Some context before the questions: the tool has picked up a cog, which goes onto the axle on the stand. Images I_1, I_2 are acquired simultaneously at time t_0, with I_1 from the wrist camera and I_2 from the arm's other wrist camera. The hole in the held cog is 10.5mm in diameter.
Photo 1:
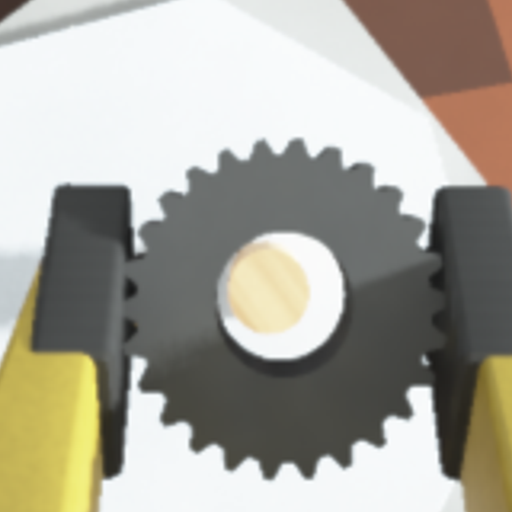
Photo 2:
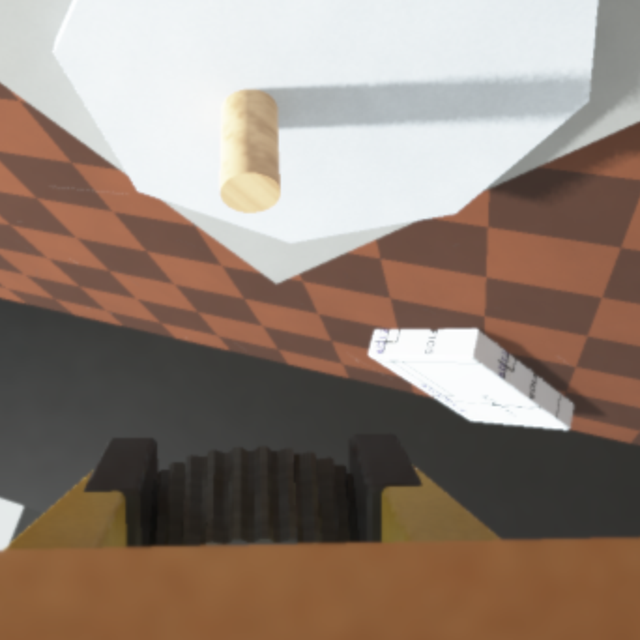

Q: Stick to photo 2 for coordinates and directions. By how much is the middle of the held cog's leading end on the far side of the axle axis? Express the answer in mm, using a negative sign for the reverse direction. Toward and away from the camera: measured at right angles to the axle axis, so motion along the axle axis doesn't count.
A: 4
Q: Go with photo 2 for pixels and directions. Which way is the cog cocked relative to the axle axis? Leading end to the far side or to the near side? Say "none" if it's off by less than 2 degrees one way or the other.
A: none
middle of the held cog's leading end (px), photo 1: (280, 292)
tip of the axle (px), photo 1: (269, 292)
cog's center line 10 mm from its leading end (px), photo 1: (284, 304)
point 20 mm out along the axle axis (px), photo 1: (273, 310)
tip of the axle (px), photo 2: (250, 193)
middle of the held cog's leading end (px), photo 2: (253, 485)
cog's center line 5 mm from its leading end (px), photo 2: (254, 526)
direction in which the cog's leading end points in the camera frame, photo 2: [-0.02, -0.80, 0.60]
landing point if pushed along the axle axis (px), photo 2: (251, 210)
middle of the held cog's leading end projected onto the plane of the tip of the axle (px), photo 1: (268, 256)
